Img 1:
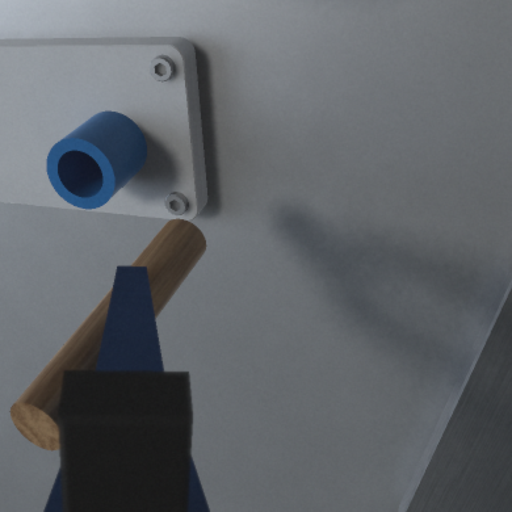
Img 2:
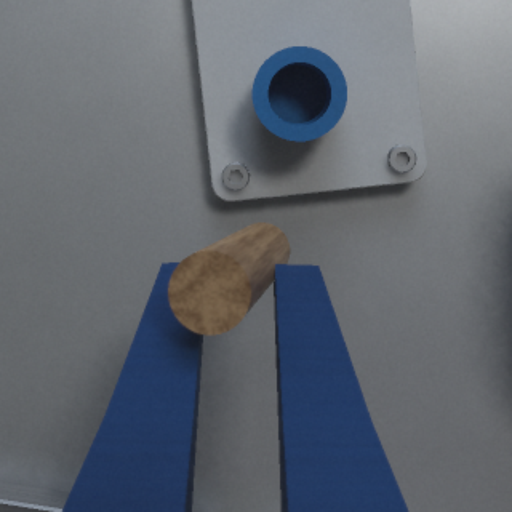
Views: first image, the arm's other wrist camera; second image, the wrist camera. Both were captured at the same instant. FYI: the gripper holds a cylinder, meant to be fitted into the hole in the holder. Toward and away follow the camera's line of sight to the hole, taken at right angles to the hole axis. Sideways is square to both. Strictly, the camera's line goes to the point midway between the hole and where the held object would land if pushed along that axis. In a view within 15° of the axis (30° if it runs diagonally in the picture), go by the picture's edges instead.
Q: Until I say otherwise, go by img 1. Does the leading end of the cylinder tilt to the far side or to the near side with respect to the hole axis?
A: Near side
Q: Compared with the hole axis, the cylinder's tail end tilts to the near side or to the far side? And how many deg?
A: 7.4 degrees to the far side
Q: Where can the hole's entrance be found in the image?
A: [79, 174]
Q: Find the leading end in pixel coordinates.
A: [184, 239]
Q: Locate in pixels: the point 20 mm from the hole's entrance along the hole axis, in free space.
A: [36, 211]
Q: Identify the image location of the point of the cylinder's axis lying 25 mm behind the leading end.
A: [130, 308]
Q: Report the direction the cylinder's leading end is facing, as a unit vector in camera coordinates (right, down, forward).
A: [0.48, -0.51, 0.71]
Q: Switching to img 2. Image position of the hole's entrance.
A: [299, 93]
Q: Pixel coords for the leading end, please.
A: [262, 250]
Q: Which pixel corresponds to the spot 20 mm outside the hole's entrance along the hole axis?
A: [303, 93]
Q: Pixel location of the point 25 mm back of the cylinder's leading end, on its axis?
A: [244, 265]
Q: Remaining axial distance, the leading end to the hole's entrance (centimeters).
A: 0.7 cm
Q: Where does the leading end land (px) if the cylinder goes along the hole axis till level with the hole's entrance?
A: [262, 244]
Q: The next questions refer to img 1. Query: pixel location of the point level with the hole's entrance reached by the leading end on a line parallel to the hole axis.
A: [195, 224]
